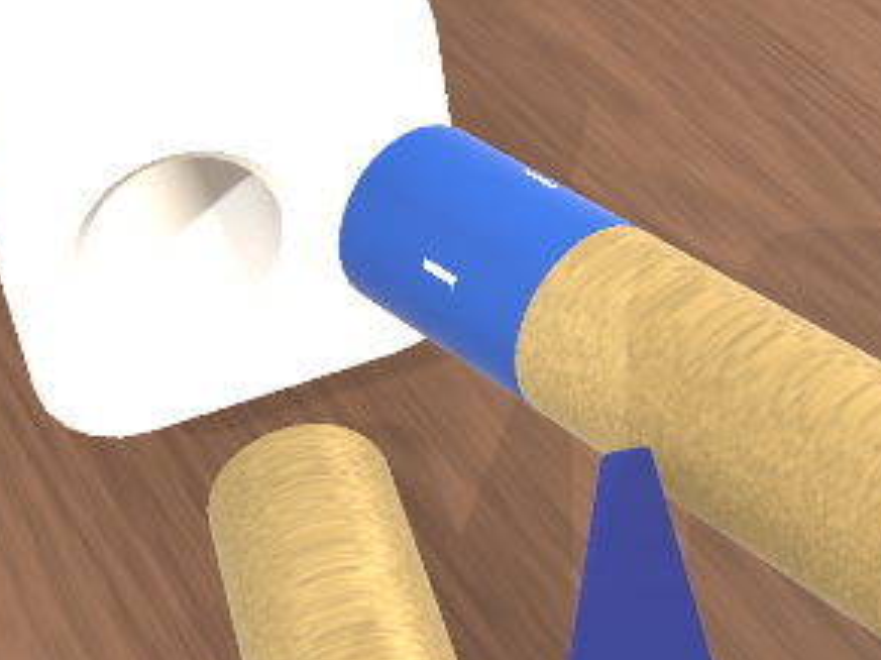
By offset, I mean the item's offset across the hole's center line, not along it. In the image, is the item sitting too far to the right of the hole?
Yes
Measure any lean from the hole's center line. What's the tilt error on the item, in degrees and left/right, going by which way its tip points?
21° left
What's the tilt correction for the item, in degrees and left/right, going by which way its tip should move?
21° right
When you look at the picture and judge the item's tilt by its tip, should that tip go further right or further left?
The tip should go further right.
